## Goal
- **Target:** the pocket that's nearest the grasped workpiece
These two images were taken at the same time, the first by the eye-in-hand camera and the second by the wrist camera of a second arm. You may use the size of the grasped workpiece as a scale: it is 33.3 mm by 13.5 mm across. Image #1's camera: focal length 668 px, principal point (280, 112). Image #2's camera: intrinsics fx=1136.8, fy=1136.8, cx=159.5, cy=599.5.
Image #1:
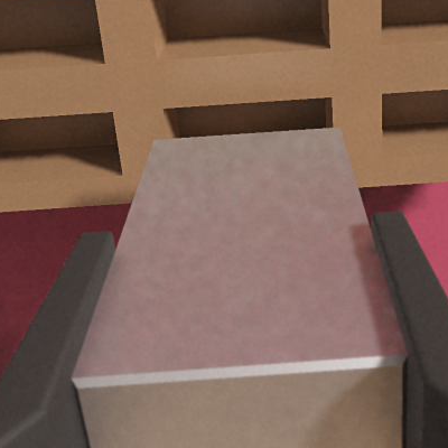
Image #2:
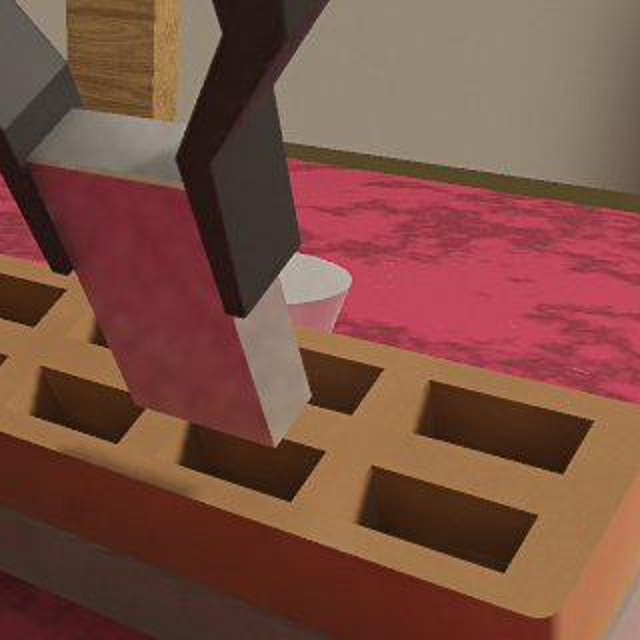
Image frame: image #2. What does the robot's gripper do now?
It's lined up and straight, so slide it straight in.
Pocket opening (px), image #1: (250, 135)
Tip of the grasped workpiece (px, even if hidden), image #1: (250, 165)
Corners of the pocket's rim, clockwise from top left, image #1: (162, 108), (332, 97), (334, 161), (171, 172)
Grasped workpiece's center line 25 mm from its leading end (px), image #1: (248, 240)
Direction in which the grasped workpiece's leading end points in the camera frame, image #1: [-0.03, -0.37, 0.93]
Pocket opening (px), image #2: (238, 454)
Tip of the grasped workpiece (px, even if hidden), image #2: (221, 403)
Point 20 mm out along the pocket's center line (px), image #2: (214, 384)
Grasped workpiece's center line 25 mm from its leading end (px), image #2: (186, 307)
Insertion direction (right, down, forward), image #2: [0.28, 0.57, 0.78]
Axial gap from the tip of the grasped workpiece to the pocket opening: 14.9 mm
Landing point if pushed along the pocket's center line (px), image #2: (238, 454)
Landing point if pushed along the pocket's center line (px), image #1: (250, 135)
